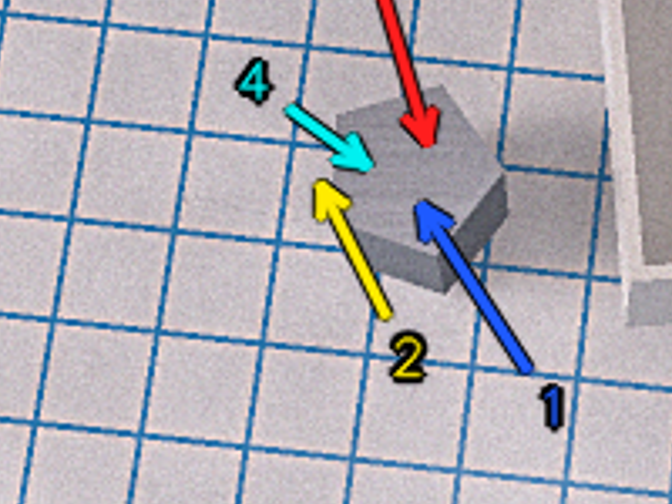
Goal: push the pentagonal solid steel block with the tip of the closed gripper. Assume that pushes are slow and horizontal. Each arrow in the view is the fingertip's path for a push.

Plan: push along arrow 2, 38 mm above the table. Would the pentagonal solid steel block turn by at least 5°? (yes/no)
yes
